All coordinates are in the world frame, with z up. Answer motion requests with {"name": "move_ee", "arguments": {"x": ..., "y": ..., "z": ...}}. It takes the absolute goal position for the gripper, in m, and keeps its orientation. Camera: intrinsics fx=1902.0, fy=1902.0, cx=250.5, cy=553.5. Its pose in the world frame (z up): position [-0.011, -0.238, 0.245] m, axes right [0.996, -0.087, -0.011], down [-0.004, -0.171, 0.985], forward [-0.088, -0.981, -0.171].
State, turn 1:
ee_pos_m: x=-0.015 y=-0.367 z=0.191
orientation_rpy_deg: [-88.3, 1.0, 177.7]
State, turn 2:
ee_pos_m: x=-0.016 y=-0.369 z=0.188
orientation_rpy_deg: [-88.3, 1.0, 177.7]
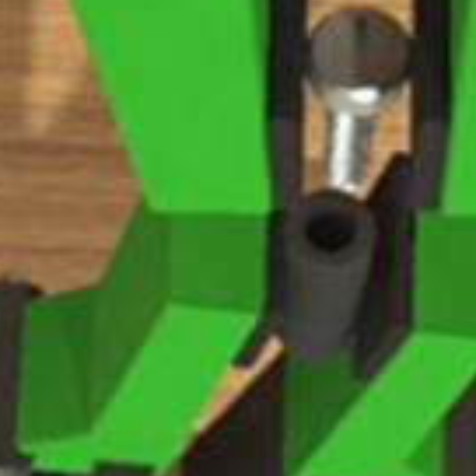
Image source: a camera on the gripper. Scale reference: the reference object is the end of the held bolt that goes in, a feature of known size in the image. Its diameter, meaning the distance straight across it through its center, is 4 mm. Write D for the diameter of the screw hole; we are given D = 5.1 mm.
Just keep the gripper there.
{"name": "move_ee", "arguments": {"x": -0.016, "y": -0.369, "z": 0.188}}

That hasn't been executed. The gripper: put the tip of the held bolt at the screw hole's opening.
{"name": "move_ee", "arguments": {"x": -0.018, "y": -0.392, "z": 0.185}}

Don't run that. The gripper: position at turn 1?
x=-0.015 y=-0.367 z=0.191
